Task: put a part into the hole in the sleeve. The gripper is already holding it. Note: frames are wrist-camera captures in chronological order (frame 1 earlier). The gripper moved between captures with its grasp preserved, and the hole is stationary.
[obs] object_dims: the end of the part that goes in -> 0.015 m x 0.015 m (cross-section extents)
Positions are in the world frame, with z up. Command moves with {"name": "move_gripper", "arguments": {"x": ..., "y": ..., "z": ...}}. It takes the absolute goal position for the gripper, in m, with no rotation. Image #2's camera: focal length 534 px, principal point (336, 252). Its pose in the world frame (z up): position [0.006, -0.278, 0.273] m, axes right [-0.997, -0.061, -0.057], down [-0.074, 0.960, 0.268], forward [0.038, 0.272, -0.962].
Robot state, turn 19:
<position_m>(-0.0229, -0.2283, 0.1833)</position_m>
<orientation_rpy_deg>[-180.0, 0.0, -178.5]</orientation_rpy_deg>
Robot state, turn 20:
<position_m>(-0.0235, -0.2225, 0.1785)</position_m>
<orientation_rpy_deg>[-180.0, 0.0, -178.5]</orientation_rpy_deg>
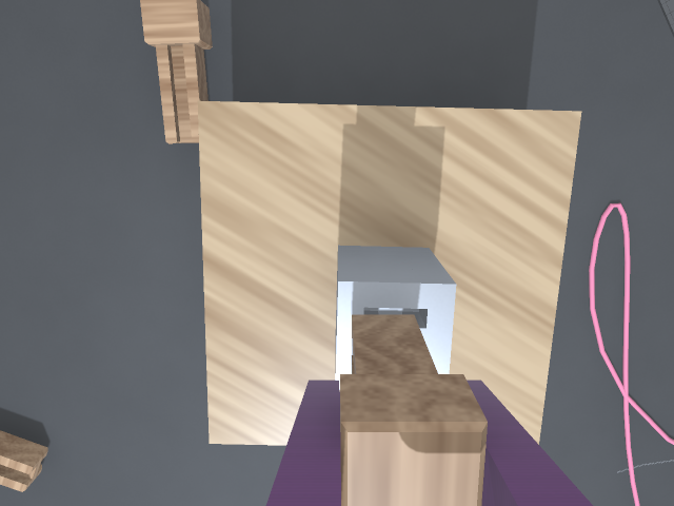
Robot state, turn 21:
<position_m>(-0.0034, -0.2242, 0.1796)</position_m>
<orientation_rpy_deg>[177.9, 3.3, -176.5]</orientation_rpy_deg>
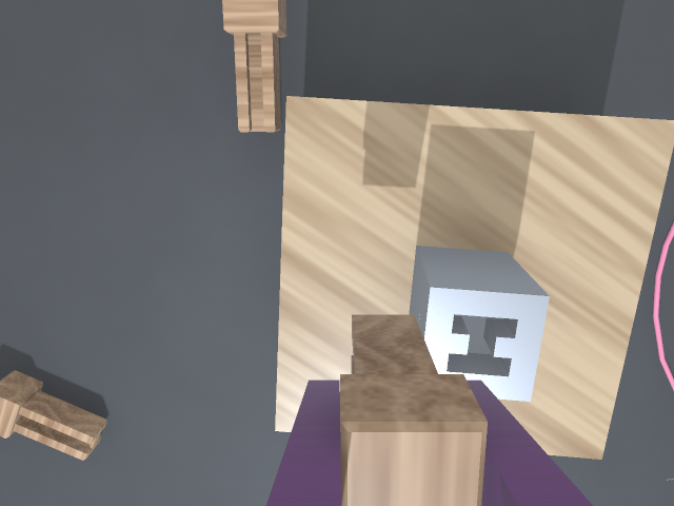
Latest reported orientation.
[177.9, 3.3, -176.5]
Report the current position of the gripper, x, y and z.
(-0.0034, -0.2242, 0.1796)
